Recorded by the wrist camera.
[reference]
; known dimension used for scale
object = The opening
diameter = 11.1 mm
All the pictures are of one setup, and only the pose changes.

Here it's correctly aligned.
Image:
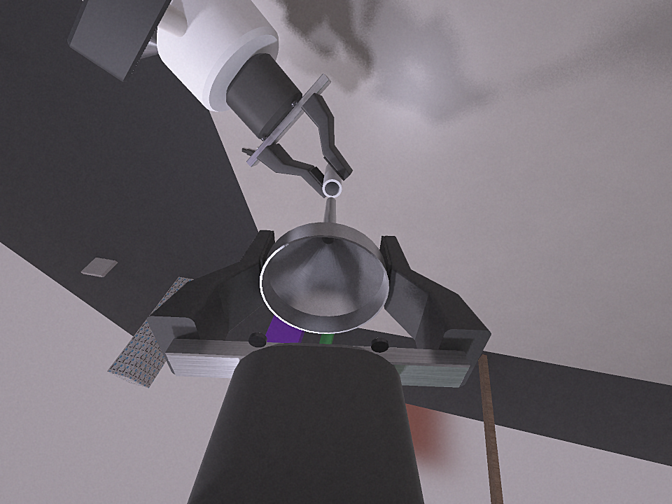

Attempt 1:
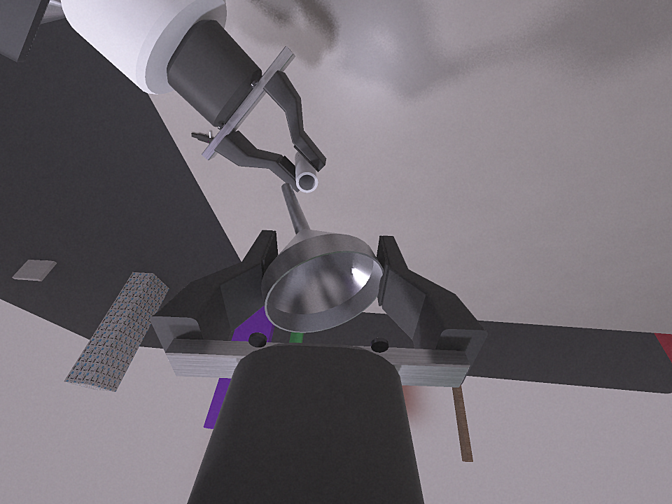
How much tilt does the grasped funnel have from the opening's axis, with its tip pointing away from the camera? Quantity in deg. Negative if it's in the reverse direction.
-6
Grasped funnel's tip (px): (286, 187)

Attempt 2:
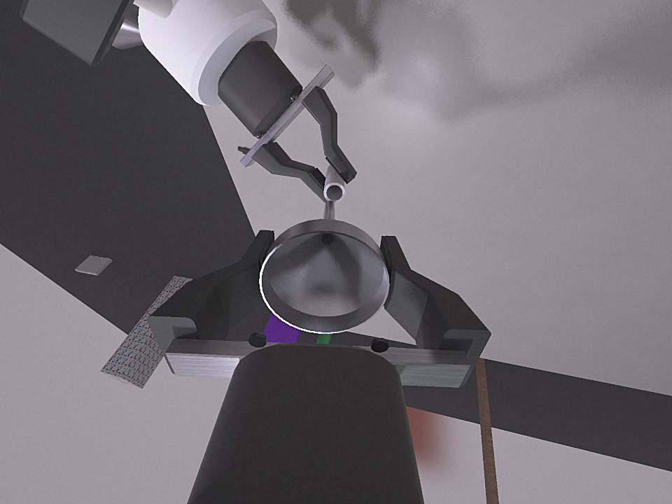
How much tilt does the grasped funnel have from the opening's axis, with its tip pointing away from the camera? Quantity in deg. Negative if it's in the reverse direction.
2
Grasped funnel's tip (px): (329, 205)
